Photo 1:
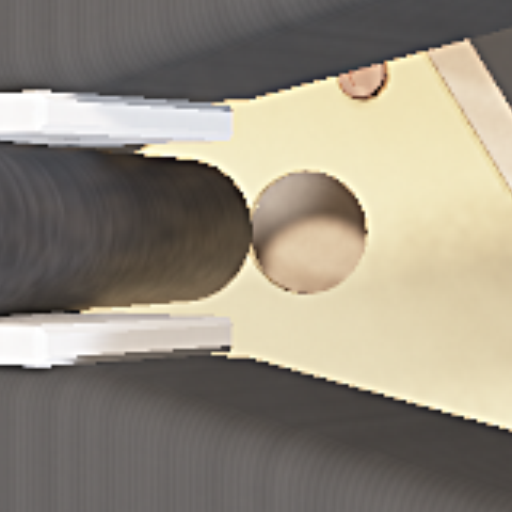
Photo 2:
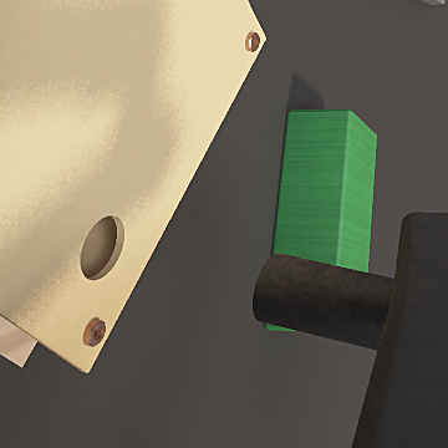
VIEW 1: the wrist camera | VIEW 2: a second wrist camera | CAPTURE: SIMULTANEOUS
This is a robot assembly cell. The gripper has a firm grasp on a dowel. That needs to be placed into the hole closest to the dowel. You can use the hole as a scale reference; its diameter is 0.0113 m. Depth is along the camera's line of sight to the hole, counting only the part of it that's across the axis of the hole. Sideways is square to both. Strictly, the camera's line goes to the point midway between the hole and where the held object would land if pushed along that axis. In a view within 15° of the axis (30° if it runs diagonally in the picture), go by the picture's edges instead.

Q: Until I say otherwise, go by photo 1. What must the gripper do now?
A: It's lined up and straight, so push it straight in.
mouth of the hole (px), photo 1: (305, 232)
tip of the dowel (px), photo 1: (182, 230)
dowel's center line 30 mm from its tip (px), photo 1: (26, 228)
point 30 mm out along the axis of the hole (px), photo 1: (196, 230)
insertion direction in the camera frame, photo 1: [0.48, 0.01, 0.88]
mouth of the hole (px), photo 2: (103, 247)
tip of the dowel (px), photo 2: (269, 287)
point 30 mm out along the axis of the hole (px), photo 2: (252, 282)
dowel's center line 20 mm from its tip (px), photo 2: (381, 312)
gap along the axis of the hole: 33 mm
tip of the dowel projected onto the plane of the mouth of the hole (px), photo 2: (103, 247)
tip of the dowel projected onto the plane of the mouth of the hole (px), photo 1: (305, 232)
